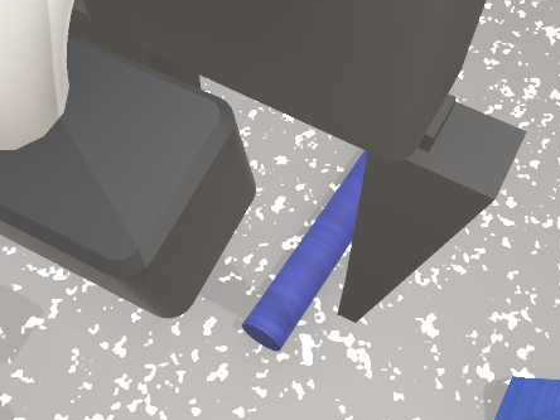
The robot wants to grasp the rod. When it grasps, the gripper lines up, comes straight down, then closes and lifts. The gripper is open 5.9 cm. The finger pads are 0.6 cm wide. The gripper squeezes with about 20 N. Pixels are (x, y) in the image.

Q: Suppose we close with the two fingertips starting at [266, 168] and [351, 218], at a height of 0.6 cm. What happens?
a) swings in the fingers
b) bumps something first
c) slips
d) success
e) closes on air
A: b
